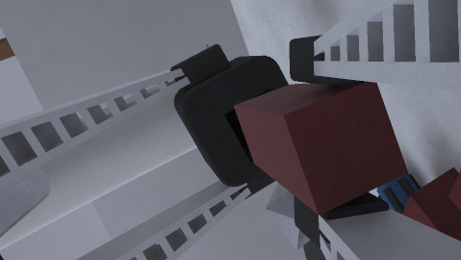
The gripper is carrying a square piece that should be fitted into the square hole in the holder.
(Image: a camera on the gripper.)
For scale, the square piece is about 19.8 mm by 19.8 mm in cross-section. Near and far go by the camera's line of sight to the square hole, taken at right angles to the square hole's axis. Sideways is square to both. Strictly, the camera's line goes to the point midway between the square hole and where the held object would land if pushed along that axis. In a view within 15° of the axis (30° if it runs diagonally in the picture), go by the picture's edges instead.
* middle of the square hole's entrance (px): [261, 124]
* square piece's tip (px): [272, 123]
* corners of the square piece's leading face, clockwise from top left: [233, 105], [290, 84], [309, 140], [254, 163]
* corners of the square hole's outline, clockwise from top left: [224, 114], [272, 86], [297, 133], [251, 163]
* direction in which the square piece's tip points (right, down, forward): [-0.30, 0.07, 0.95]
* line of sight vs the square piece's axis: 12.5 deg
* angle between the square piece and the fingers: 5.2 deg
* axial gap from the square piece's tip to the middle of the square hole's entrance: 19.5 mm
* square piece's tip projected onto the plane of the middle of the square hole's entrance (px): [257, 116]
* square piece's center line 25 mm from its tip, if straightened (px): [297, 133]
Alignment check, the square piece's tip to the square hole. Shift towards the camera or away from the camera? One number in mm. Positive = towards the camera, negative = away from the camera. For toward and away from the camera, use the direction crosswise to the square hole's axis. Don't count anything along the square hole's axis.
-2.6
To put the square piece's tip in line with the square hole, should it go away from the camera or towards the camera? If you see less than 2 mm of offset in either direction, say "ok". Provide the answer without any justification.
away
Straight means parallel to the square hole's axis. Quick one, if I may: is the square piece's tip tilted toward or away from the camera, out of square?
Away
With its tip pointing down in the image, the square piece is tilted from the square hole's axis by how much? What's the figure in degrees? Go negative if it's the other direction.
+1.5
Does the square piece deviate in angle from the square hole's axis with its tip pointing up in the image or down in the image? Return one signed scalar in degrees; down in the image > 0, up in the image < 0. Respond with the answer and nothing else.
+1.5
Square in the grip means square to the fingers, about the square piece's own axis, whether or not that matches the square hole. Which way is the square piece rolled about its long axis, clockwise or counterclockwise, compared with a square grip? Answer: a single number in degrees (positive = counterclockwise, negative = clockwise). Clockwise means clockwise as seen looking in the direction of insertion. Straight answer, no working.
+17.3
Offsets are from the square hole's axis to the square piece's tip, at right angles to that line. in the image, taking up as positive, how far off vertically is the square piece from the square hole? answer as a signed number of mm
+1.8 mm
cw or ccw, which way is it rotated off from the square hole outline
cw
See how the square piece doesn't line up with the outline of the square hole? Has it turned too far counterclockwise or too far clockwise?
clockwise
